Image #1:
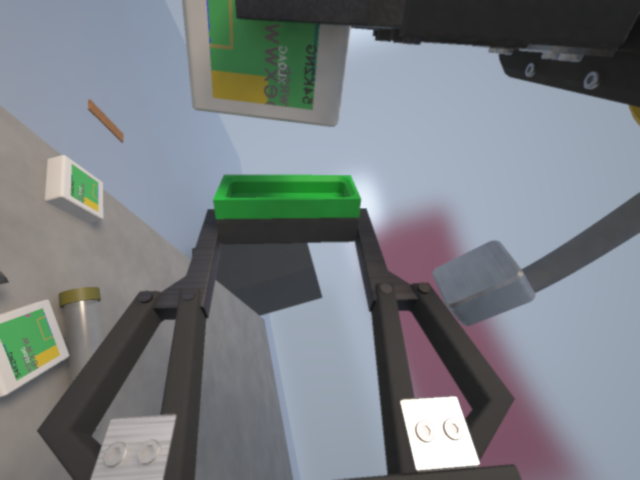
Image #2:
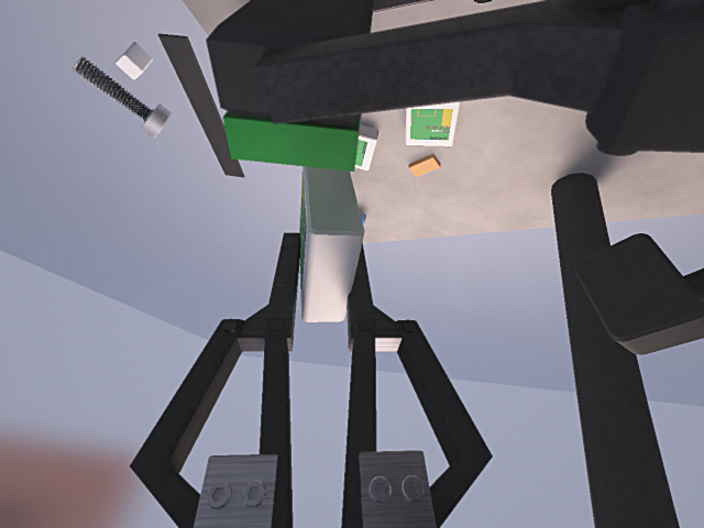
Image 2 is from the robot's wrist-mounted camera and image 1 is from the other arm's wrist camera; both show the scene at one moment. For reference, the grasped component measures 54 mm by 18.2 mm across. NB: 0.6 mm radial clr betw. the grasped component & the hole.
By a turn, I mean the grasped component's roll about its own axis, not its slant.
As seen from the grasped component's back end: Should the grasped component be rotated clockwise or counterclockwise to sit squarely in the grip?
counterclockwise

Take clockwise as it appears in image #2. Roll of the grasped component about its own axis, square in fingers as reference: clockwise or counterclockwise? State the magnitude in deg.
5 degrees counterclockwise

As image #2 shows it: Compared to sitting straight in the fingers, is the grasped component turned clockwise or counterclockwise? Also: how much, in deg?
5 degrees counterclockwise
